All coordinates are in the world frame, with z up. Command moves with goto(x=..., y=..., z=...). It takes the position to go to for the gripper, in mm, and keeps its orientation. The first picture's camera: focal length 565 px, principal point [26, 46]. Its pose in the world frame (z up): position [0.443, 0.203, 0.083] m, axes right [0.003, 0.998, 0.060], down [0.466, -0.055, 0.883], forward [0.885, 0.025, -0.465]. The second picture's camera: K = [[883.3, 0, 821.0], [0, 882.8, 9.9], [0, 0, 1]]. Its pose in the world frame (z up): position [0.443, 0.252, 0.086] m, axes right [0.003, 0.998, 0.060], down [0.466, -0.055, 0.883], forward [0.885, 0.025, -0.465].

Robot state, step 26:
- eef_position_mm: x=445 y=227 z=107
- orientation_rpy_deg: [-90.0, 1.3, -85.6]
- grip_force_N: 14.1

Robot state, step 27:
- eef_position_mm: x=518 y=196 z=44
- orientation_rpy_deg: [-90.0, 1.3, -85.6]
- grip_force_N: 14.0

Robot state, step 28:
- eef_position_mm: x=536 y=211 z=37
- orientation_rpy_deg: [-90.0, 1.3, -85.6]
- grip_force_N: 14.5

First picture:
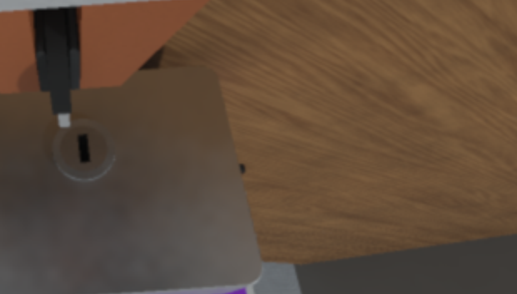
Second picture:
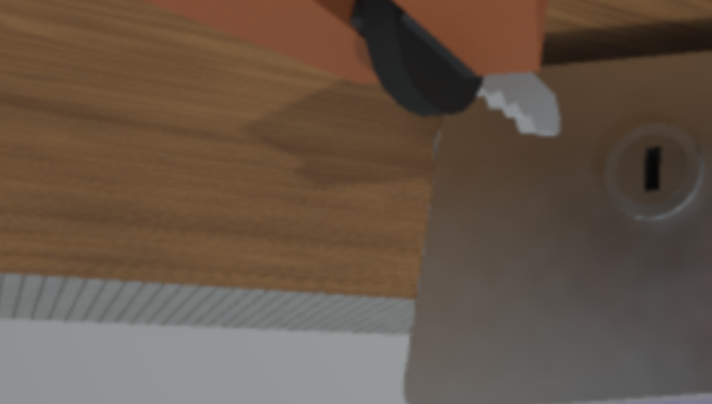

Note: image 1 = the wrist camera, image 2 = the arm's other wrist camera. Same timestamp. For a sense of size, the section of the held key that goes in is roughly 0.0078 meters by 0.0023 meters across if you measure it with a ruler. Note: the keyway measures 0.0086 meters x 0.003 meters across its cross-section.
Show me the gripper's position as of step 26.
x=445 y=227 z=107

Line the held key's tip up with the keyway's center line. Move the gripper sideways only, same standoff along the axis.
goto(x=536, y=216, z=32)

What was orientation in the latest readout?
[-90.0, 1.3, -85.6]
